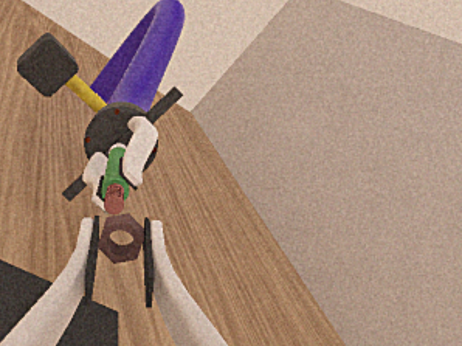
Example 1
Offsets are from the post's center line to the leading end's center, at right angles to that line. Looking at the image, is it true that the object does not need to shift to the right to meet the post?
Yes
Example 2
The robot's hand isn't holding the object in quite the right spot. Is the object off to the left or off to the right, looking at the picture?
It's off to the right.
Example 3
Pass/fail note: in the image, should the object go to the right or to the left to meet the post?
To the left
